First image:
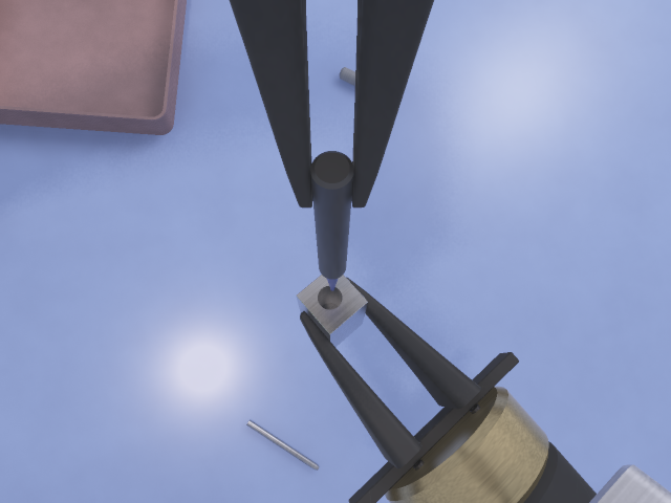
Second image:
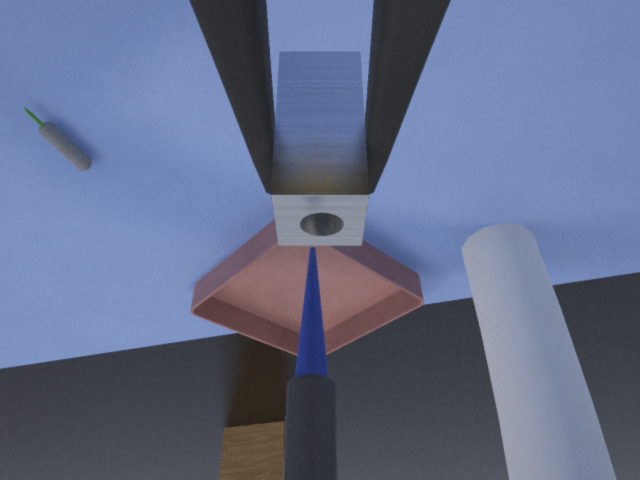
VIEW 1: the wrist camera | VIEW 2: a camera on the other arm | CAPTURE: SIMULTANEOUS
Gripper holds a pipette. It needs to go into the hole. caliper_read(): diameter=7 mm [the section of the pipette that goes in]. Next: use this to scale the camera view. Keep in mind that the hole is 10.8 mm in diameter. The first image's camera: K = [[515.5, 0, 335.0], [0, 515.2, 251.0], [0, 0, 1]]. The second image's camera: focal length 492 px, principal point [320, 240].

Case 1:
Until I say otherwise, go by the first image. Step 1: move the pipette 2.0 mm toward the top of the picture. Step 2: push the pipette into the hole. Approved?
No. That move goes the wrong way. Shift the pipette 2.0 mm toward the bottom of the picture. Then guide it straight in.
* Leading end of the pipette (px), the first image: [332, 289]
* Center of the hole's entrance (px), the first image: [329, 297]
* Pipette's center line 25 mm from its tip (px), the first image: [332, 271]
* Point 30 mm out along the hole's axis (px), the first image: [329, 277]
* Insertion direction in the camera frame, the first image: [0.00, 0.34, 0.94]
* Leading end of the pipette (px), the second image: [312, 248]
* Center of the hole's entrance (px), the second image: [321, 224]
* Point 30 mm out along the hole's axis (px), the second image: [322, 344]
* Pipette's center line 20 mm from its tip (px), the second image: [312, 328]
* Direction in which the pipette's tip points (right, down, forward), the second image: [0.00, -0.86, 0.50]
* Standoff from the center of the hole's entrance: 6.1 mm
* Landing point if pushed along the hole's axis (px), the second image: [312, 226]
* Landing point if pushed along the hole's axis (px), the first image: [332, 293]
